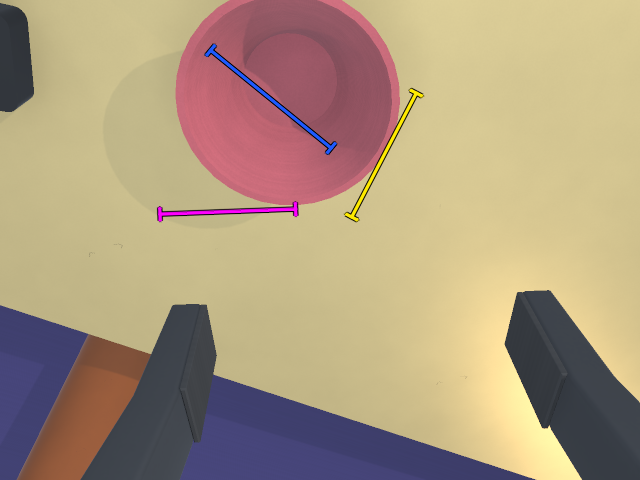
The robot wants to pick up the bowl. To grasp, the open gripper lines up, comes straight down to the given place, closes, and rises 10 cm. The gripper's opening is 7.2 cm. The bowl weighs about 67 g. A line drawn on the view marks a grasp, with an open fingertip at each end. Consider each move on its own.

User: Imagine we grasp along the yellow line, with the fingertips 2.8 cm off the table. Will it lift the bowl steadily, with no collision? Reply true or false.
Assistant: false

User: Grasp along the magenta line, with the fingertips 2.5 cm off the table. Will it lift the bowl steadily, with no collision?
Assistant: No

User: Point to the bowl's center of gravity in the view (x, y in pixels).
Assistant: (289, 91)
